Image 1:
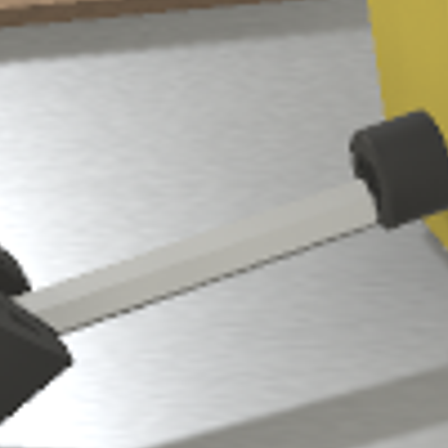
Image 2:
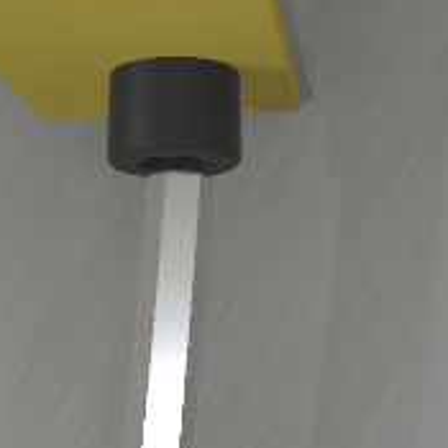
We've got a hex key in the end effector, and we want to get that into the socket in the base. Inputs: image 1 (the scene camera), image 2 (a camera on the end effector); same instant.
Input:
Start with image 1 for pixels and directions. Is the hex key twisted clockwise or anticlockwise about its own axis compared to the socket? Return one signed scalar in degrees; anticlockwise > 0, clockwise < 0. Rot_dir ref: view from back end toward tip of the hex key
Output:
-15
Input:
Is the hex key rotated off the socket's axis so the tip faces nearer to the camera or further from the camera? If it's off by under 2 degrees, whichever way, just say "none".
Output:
Nearer
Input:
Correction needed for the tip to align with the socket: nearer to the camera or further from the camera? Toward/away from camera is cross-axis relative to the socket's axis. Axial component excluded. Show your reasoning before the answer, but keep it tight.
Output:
Image 1: tip at [370, 202], socket at [370, 181]
Image 2: tip at [181, 175], socket at [174, 164]
Let g be the gap along the axis, d the offset away from image 1's camera, and s the offset downward in image 1
s ≈ 2.5 mm
In image 1 it looks 0.7 mm out along the axis: 0.96 g + 0.27 d = 0.7
In image 2 it looks 0.7 mm across the axis (right is positive): -0.72 d + 0.7 s = 0.7
Solving: g = 0.3 mm, d = 1.5 mm
Final answer: Nearer
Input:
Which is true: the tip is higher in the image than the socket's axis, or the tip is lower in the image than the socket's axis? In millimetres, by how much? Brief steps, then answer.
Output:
Tip at [370, 202], socket at [370, 181]
Gap along the axis ≈ 0.4 mm
Pushed straight in, it lands at [373, 201]
Its miss has a component of 19.9 px toward the bottom of the picture
Scale that way ≈ 8.06 px/mm
Offset = 19.9 / 8.06 = 2.5 mm
Final answer: Lower, 2.5 mm
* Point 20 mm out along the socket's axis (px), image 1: [219, 232]
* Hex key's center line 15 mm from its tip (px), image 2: [169, 325]
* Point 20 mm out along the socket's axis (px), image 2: [170, 370]
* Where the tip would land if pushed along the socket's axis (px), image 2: [181, 171]
